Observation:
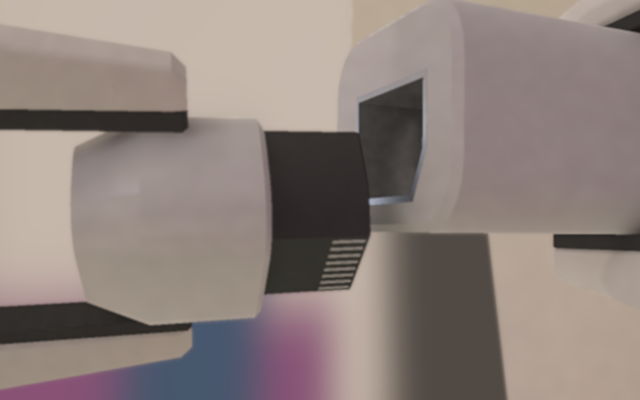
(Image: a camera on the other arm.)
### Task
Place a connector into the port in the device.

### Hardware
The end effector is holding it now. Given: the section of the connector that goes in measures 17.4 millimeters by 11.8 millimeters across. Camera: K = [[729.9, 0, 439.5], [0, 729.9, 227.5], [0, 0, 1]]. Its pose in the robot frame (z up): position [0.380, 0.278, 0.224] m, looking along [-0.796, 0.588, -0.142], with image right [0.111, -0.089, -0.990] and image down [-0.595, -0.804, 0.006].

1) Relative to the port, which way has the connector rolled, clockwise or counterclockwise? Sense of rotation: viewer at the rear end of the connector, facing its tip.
counterclockwise
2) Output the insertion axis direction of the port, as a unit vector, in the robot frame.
[-0.29, 0.19, -0.94]
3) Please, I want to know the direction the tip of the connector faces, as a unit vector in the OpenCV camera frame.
[0.94, -0.03, 0.34]
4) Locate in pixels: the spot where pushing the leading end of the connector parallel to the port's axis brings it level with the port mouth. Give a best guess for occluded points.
(385, 220)
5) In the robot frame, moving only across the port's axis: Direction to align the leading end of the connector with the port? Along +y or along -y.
+y
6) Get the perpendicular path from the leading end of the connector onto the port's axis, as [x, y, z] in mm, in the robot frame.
[5.6, 7.0, -0.3]
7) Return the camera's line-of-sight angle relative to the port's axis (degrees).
66
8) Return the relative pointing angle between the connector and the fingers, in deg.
0
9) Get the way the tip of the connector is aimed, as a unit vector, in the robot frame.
[-0.15, 0.14, -0.98]
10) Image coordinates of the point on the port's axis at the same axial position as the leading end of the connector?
(355, 141)
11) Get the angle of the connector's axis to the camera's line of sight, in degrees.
77
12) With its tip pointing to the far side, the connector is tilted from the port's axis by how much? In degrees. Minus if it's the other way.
-9
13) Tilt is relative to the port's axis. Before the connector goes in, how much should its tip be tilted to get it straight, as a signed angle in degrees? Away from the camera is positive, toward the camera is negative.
+9°
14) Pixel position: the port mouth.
(387, 144)
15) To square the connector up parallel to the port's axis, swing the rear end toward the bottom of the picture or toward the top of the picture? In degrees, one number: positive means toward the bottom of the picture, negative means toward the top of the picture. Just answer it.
-3
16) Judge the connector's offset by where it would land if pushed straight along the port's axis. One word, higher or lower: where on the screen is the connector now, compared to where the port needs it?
lower
